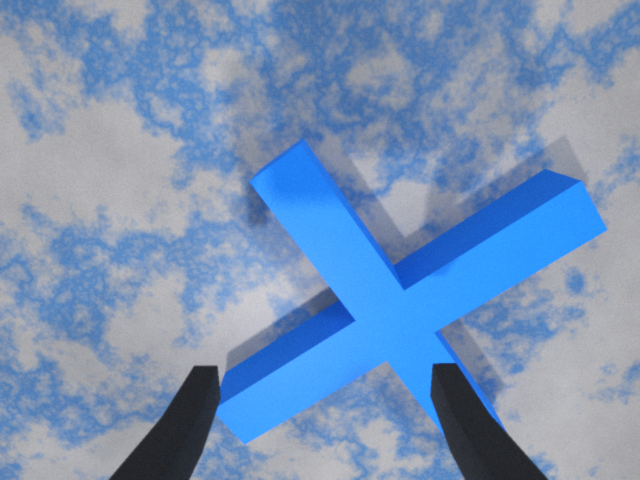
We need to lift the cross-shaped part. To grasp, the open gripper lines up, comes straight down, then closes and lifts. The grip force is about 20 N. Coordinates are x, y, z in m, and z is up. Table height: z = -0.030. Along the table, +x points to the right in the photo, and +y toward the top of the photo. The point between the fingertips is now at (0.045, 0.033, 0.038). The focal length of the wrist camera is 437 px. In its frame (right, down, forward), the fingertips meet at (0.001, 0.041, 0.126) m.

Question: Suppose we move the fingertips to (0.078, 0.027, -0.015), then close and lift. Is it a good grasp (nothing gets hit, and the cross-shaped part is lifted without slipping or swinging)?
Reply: No.

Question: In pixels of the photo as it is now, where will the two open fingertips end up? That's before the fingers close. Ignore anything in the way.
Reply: (331, 313) and (481, 312)

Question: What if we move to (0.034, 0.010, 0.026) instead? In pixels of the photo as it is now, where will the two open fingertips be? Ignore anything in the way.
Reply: (199, 418) and (384, 416)

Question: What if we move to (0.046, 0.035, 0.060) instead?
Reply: (205, 433) and (460, 431)

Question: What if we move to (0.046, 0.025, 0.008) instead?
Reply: (241, 349) and (411, 347)

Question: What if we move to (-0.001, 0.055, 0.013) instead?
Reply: (92, 278) and (278, 276)

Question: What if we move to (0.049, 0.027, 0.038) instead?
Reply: (233, 400) and (442, 398)

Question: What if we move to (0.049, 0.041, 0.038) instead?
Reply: (230, 356) and (447, 354)

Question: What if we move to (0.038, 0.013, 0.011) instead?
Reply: (220, 381) and (390, 380)
